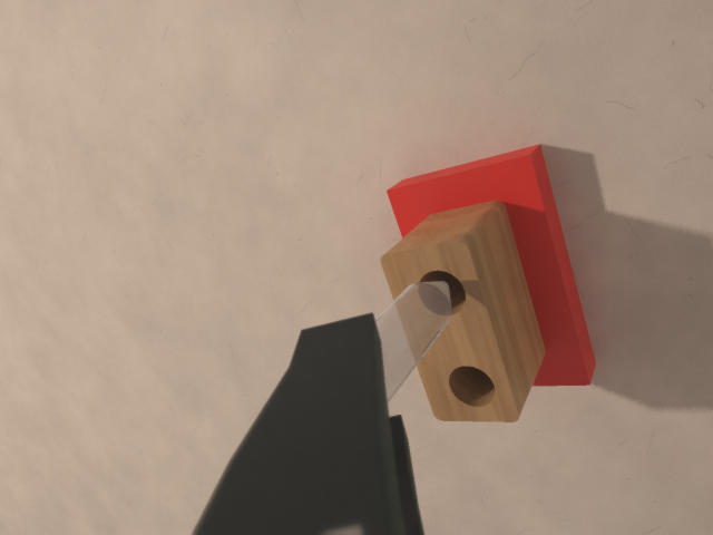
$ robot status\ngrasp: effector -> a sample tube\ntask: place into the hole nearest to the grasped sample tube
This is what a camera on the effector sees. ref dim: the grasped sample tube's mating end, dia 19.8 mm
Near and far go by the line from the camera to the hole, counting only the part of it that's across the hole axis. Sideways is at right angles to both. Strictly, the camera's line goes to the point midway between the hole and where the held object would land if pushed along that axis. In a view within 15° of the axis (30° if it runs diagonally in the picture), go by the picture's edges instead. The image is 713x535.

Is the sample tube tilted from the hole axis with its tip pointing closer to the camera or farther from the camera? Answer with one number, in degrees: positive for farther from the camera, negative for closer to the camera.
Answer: 0

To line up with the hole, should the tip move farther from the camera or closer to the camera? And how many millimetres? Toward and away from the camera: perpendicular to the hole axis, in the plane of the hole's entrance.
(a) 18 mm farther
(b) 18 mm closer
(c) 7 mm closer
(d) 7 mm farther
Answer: d

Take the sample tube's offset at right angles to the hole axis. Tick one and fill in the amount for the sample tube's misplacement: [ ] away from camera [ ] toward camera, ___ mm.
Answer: Toward camera, 7 mm

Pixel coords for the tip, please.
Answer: (443, 286)

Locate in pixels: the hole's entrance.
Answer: (441, 293)

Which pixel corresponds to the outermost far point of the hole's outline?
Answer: (428, 309)

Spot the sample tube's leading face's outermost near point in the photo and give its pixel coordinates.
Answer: (446, 282)

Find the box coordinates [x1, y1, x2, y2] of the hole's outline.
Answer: [418, 270, 465, 315]

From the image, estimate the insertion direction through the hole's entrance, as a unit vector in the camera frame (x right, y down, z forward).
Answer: [0.47, -0.39, 0.79]

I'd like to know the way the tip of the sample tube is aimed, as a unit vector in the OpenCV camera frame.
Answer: [0.48, -0.39, 0.79]

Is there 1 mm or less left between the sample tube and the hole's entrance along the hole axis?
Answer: No

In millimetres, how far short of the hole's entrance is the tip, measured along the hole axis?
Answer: 6 mm
